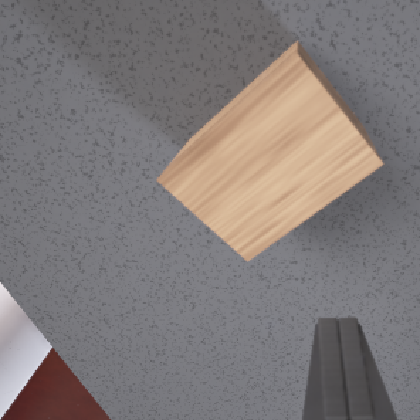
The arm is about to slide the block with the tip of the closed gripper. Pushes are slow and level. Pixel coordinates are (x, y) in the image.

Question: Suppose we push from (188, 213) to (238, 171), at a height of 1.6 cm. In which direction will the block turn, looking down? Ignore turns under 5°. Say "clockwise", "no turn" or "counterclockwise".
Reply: no turn
